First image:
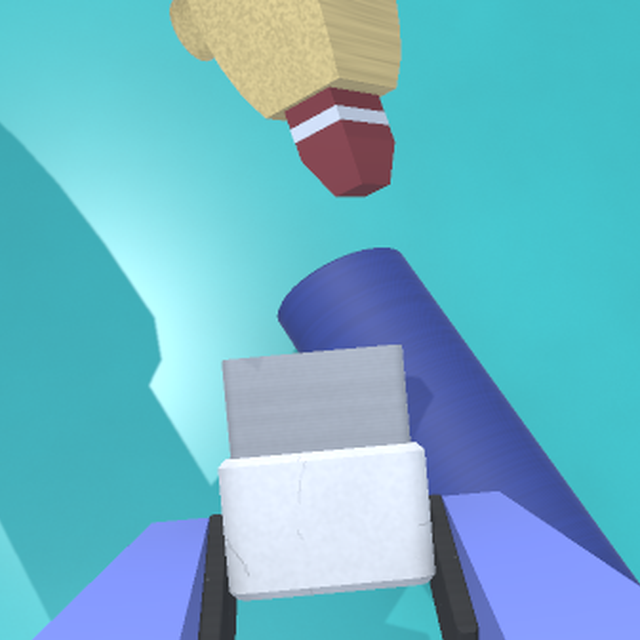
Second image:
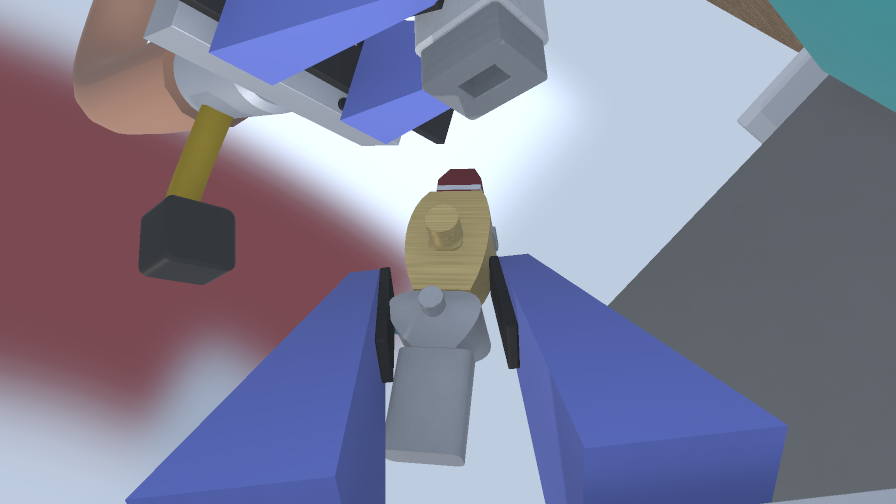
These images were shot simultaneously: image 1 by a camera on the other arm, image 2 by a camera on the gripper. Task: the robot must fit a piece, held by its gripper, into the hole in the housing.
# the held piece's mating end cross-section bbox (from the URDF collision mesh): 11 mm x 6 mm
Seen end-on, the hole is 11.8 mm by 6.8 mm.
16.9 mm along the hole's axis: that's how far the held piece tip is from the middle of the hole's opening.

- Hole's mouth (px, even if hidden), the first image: [312, 359]
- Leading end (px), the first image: [363, 190]
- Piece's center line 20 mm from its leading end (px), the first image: [302, 16]
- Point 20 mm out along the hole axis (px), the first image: [297, 194]
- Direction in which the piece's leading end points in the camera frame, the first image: [0.33, 0.94, 0.03]
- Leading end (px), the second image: [463, 173]
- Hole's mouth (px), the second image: [484, 82]
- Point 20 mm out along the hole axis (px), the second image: [489, 151]
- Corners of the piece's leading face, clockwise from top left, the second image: [449, 169], [474, 168], [476, 177], [452, 178]
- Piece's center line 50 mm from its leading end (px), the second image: [438, 348]
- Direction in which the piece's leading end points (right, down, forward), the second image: [0.12, -0.82, 0.56]
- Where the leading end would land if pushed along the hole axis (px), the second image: [460, 119]
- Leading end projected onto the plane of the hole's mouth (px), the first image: [376, 345]
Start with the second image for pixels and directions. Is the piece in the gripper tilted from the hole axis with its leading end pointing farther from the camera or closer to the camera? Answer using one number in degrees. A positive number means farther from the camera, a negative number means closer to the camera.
+12
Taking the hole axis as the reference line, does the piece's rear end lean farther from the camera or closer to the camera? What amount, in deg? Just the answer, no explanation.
Closer, 12°
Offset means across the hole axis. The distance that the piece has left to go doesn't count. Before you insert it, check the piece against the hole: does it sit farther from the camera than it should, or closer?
Farther
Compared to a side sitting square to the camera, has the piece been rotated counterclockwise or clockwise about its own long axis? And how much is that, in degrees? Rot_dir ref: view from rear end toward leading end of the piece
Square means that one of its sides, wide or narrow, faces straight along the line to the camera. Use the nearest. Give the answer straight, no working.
Counterclockwise, 14°
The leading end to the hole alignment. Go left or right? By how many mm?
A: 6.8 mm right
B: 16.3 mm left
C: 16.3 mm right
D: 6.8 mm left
A
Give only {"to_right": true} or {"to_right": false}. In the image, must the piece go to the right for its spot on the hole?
{"to_right": true}
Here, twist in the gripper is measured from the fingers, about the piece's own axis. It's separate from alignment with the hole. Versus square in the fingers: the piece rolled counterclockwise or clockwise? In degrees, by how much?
Counterclockwise, 7°
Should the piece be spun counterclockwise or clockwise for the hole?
Counterclockwise
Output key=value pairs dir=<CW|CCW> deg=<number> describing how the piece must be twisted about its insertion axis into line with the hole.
dir=CCW deg=32
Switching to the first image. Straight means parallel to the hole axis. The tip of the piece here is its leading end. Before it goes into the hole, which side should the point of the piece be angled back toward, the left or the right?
It should be angled back toward the left.
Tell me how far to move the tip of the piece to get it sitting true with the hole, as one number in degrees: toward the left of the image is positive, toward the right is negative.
14°
